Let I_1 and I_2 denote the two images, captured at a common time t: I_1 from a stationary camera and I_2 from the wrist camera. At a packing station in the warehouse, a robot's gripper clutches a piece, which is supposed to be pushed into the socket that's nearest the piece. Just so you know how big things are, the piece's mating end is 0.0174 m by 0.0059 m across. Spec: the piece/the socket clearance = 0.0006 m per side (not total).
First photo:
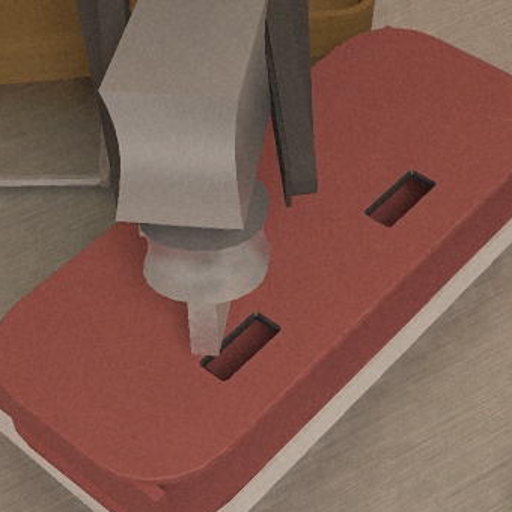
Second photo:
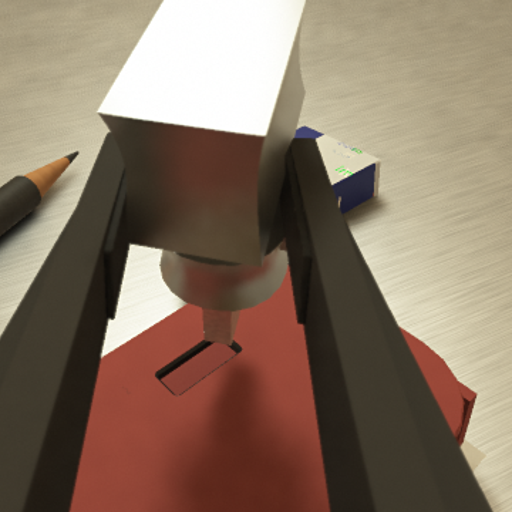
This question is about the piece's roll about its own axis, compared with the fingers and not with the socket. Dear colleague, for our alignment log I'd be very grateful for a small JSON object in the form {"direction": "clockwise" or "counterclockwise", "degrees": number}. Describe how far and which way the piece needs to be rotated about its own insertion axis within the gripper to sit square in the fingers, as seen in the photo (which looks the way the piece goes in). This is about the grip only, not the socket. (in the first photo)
{"direction": "counterclockwise", "degrees": 13}

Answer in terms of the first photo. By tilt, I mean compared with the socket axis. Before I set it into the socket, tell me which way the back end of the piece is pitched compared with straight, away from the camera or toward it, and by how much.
Away from the camera by 10°

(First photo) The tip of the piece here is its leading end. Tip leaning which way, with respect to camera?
Toward the camera.

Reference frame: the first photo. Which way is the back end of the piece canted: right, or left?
It's canted right.

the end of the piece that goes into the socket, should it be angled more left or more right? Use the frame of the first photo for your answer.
right

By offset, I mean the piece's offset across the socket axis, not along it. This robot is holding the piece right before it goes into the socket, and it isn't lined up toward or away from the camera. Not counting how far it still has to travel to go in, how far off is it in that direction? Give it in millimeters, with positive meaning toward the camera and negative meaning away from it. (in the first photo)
+3.7 mm

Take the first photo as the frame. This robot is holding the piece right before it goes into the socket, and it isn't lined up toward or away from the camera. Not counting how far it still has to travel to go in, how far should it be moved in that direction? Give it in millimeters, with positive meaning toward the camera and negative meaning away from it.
-3.7 mm

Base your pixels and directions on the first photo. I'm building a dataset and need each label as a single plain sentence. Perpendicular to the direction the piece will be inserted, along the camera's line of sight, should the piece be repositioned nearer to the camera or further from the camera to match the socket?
It should be repositioned further from the camera.

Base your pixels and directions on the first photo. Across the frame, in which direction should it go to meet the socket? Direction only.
right

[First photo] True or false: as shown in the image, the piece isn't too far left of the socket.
False

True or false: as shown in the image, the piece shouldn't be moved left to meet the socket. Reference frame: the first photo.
True

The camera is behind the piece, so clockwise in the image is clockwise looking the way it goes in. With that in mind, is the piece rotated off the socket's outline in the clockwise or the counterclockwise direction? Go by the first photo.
It's rotated off in the counterclockwise direction.

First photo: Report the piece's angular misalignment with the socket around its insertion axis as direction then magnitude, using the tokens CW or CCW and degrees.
CCW 34

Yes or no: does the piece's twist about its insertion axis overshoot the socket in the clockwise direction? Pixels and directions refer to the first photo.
No
